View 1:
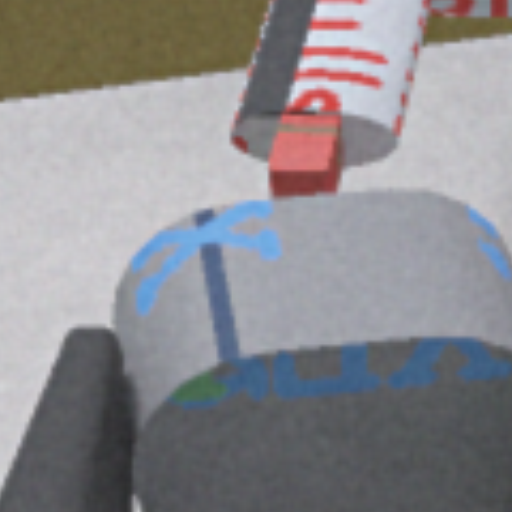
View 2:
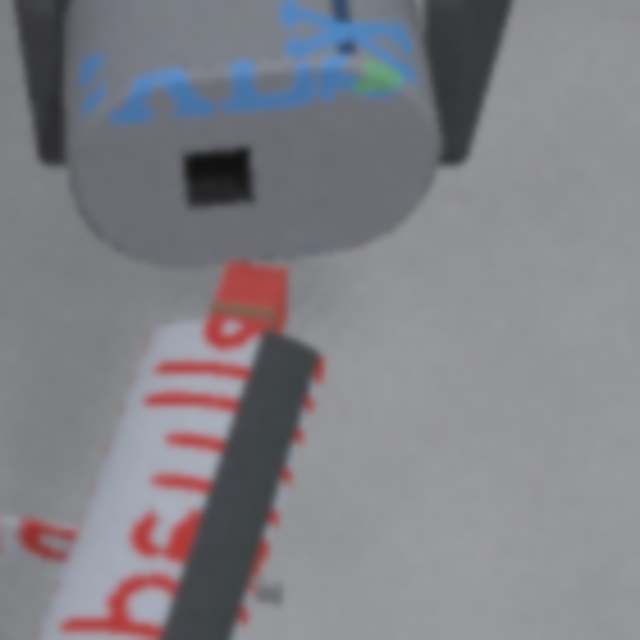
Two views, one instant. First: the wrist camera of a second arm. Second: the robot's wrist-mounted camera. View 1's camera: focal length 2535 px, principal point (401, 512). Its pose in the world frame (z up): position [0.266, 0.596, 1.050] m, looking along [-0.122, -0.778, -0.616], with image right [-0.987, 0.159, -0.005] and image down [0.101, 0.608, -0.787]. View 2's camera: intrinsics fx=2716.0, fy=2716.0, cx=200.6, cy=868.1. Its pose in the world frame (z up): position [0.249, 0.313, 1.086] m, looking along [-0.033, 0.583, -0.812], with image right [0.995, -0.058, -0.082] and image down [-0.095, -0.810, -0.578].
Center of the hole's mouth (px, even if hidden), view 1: (354, 300)
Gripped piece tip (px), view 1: (298, 194)
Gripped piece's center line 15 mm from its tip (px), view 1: (331, 74)
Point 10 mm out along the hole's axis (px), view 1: (332, 213)
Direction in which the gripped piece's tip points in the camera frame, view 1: [-0.13, 0.66, -0.74]
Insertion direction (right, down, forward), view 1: [0.16, 0.64, -0.75]
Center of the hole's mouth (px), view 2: (218, 177)
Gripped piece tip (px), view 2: (258, 287)
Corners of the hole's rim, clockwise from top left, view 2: (182, 153), (249, 147), (253, 201), (188, 208)
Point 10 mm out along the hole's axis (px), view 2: (227, 271)
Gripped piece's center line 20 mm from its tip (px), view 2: (188, 493)
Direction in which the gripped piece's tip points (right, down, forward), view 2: [0.23, -0.76, 0.60]
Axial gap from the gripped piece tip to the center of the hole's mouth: 12.3 mm
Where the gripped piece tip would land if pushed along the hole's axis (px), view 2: (246, 172)
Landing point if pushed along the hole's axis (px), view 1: (323, 300)

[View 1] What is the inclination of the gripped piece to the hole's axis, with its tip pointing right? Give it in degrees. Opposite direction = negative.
-16

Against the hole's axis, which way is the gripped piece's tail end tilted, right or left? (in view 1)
Right

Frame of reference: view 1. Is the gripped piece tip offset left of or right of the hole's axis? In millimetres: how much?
1.9 mm left
